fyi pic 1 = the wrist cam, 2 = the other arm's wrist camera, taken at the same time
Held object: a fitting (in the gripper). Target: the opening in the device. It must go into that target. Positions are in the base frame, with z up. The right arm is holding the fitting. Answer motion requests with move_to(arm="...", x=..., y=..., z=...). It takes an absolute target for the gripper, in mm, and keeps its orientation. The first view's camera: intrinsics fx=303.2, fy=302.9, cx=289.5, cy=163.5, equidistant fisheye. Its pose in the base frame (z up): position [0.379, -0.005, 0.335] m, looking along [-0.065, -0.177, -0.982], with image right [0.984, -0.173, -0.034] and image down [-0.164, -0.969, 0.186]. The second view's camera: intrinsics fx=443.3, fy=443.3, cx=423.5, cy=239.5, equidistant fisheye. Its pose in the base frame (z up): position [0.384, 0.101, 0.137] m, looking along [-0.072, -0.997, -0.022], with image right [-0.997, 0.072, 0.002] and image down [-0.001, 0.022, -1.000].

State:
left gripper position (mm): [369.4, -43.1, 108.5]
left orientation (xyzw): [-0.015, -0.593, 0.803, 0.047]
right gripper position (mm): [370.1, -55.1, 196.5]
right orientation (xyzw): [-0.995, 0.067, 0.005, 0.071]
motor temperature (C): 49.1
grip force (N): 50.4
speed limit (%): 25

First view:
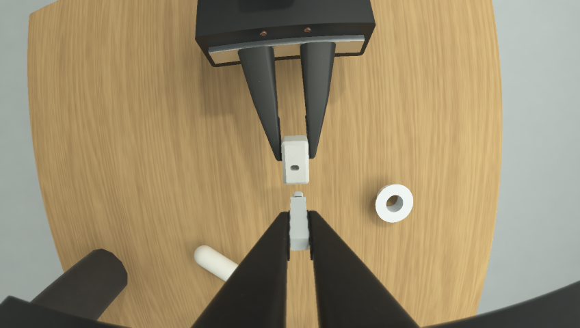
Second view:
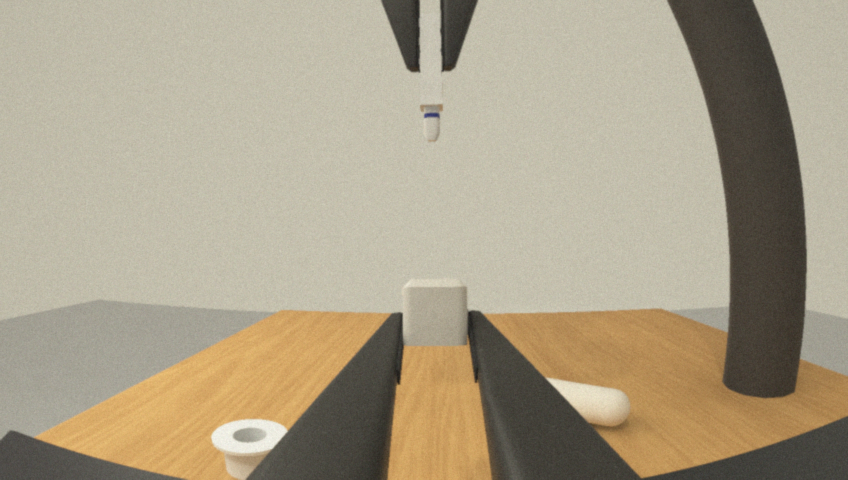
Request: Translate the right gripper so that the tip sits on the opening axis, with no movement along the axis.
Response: move_to(arm="right", x=368.2, y=-57.0, z=196.2)

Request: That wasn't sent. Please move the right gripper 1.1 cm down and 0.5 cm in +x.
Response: move_to(arm="right", x=375.1, y=-55.1, z=185.5)
